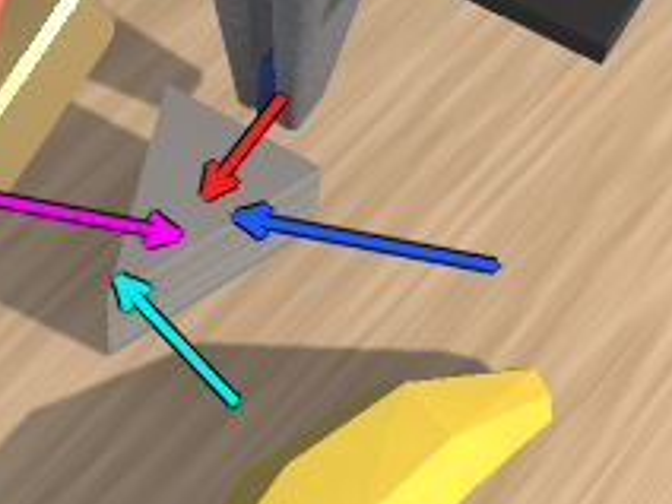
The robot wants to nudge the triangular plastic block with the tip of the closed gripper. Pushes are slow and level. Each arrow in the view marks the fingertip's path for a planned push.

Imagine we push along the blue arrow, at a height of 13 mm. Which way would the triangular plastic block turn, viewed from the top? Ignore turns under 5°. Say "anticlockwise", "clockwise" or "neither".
anticlockwise
